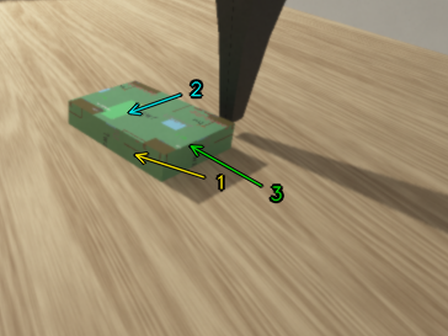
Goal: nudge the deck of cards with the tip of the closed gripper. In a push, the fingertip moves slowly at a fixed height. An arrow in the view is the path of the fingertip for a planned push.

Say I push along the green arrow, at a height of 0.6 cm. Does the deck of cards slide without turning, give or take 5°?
Yes
